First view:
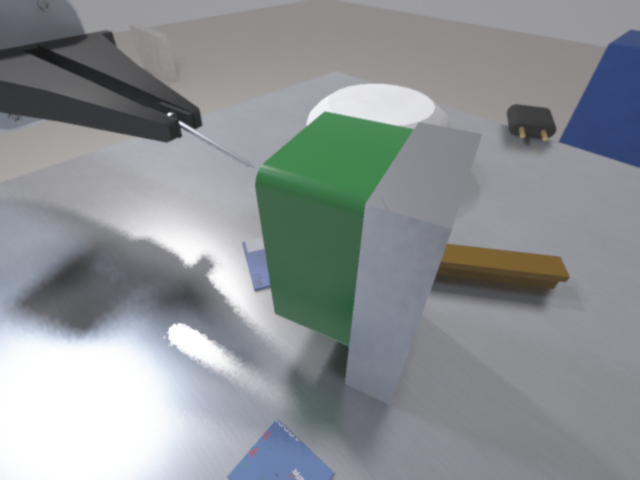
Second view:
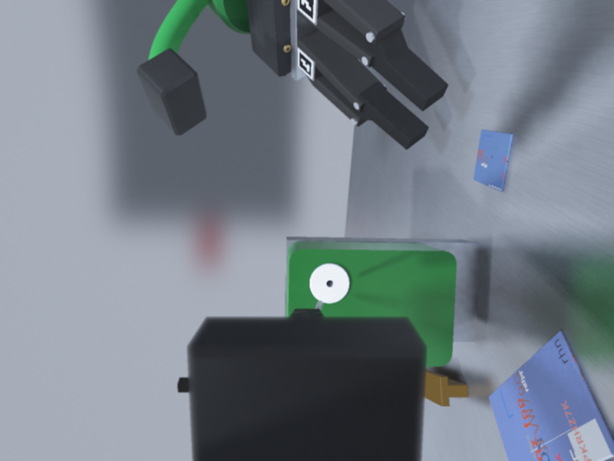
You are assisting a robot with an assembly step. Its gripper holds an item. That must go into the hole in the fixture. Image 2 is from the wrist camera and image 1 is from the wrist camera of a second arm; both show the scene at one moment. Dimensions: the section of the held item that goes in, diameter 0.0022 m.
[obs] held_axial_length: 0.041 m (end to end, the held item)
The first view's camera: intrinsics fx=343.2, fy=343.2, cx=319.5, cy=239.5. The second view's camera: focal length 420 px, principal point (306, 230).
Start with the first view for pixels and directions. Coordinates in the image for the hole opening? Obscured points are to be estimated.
(279, 194)

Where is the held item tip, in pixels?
(254, 167)

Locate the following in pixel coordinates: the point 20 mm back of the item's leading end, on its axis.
(212, 143)

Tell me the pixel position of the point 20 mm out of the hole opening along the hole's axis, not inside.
(233, 180)

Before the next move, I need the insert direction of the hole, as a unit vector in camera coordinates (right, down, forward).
[0.90, 0.30, -0.32]

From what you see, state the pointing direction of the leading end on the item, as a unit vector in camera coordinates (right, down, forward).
[0.83, 0.51, -0.23]

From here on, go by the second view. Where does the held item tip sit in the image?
(321, 300)

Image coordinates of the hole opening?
(329, 283)

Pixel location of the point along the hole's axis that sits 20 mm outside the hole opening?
(336, 293)

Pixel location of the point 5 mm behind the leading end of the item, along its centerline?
(319, 304)

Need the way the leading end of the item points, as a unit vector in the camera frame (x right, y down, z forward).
[0.15, -0.16, 0.98]

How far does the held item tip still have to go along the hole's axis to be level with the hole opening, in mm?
13 mm

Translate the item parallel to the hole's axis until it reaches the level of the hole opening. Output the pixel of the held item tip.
(318, 293)

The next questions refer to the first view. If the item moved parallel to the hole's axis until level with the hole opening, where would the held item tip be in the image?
(284, 176)

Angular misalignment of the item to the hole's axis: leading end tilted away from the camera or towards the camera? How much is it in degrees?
4° away

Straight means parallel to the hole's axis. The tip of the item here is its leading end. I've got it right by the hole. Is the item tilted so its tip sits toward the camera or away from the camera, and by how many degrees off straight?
Tip away from the camera, 4°

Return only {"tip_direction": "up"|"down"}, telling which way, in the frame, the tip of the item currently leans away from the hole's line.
{"tip_direction": "down"}

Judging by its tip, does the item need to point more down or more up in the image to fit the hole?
up

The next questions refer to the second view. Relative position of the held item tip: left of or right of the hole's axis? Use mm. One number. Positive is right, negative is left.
-5
